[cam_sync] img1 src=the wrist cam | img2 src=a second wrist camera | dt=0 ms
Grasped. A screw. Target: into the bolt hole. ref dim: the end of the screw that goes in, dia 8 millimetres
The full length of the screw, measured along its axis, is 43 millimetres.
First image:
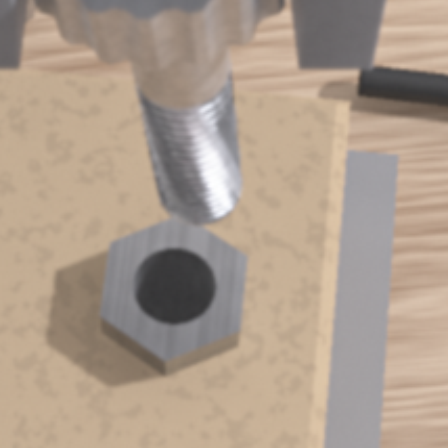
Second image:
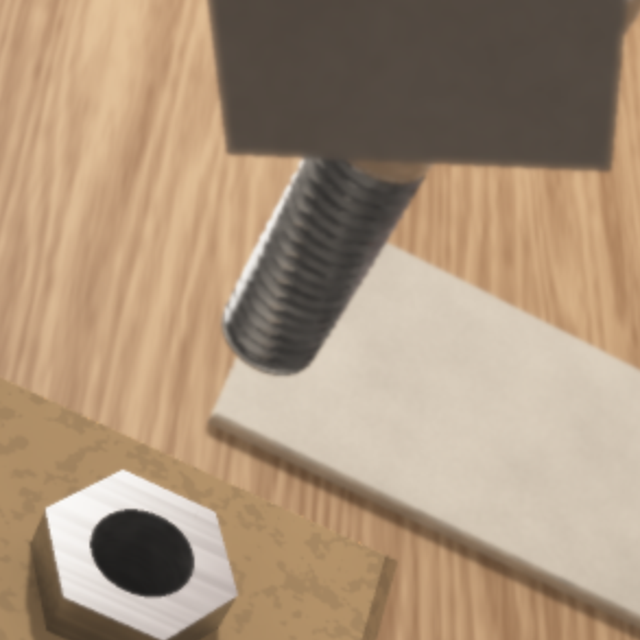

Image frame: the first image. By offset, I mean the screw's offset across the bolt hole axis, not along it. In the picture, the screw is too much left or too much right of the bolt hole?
Too much right
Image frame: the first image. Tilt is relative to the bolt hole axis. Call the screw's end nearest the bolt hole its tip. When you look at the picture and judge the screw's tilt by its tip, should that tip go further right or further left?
The tip should go further left.
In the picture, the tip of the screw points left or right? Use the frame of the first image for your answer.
right
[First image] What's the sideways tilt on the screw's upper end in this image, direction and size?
Left, 5°
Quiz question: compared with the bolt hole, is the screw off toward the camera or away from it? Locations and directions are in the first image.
Toward it
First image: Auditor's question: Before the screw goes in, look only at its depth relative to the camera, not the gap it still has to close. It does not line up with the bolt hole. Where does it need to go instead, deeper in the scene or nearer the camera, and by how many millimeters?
Deeper in the scene, 1.1 mm
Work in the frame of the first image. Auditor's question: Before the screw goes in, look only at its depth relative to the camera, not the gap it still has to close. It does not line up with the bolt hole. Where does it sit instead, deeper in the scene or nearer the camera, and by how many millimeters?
Nearer the camera, 1.1 mm
